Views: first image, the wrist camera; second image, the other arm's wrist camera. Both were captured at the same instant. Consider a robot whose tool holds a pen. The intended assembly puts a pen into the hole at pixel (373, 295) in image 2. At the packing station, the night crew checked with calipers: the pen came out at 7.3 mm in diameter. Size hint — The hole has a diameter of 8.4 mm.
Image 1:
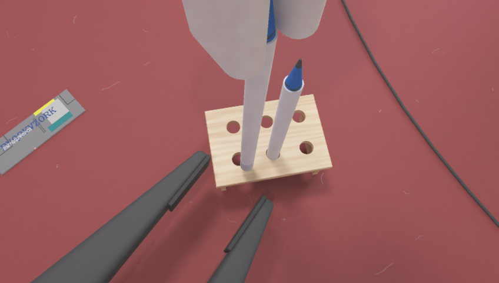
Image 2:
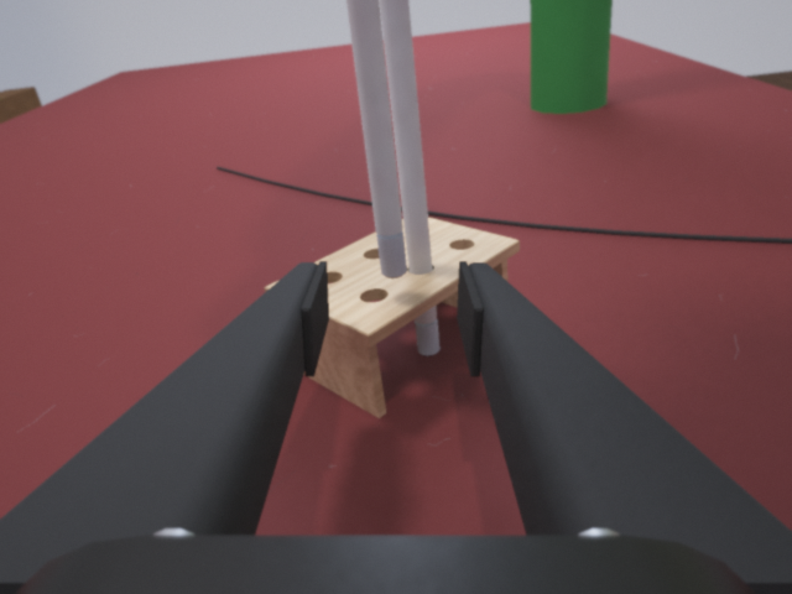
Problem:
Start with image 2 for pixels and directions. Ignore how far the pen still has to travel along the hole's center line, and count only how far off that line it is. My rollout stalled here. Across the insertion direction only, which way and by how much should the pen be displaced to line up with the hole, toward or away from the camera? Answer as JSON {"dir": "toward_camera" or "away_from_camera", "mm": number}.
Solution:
{"dir": "away_from_camera", "mm": 2.7}

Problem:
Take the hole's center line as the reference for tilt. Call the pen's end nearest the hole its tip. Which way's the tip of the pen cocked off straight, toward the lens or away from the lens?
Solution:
Toward

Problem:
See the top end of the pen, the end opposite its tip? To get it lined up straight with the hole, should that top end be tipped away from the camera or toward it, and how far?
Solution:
Toward the camera, 2 degrees.

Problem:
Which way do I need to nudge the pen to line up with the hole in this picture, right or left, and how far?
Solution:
Left, 6.6 mm

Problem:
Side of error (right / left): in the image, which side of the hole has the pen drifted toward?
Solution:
Right
